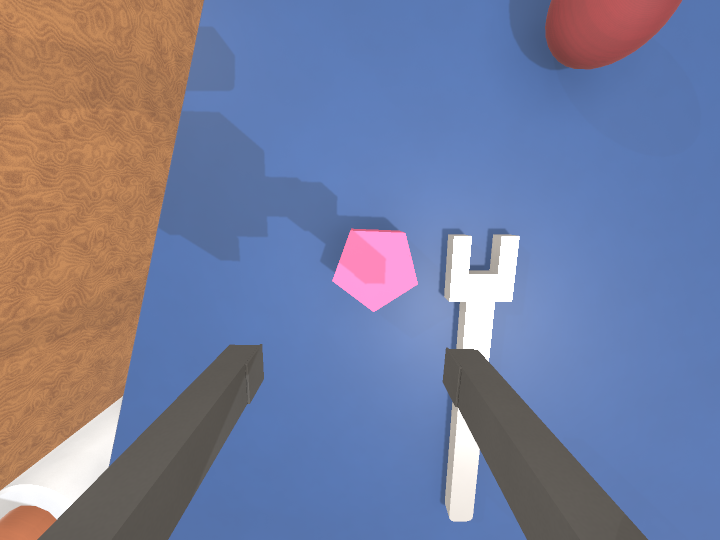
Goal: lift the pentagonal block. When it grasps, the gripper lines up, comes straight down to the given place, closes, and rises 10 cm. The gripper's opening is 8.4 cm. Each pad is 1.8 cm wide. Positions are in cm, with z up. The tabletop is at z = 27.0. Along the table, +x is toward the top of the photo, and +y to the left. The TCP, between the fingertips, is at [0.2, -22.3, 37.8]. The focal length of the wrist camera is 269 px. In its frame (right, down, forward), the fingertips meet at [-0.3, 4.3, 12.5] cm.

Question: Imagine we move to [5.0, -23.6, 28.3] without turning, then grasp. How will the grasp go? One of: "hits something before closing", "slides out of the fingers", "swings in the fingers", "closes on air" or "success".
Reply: success
